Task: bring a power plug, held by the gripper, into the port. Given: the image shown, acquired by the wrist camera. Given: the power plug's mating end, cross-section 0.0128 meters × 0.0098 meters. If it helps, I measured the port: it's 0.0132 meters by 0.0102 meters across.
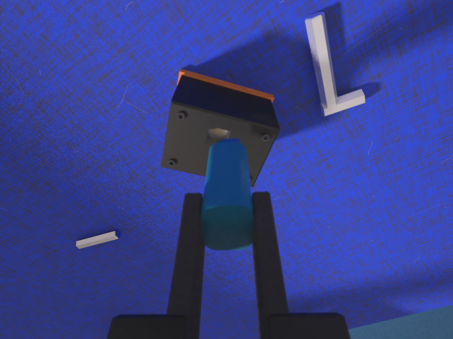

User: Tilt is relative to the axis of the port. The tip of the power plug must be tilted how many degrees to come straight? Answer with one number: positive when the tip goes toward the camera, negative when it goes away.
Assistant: +6°
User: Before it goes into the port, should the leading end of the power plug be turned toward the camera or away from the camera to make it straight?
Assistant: toward
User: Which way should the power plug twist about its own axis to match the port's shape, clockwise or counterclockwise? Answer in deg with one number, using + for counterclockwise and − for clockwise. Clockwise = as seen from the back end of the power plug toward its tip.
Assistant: -17
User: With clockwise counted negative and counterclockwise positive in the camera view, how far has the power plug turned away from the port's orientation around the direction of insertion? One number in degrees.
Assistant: +17°
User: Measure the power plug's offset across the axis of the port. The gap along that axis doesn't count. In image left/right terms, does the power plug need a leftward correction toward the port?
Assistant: Yes
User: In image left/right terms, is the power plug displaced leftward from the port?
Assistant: No
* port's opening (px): [216, 140]
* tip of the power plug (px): [228, 151]
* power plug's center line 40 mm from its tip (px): [227, 210]
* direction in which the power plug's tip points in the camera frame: [0.01, -0.53, 0.85]
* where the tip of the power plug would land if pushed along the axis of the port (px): [228, 137]
